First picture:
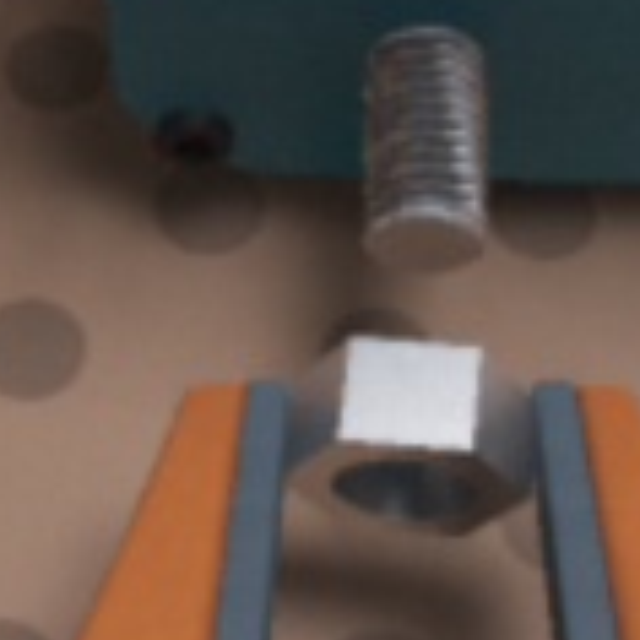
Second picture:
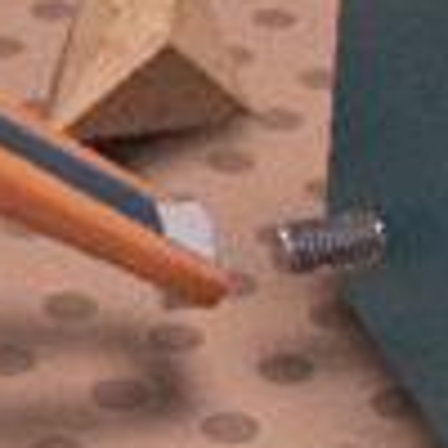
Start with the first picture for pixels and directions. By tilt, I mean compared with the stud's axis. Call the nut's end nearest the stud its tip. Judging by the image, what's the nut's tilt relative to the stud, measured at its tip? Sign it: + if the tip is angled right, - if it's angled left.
5°
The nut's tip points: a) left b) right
b
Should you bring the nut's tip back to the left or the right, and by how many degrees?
The left, 5°
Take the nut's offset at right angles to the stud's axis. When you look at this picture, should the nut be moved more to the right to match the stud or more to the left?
right
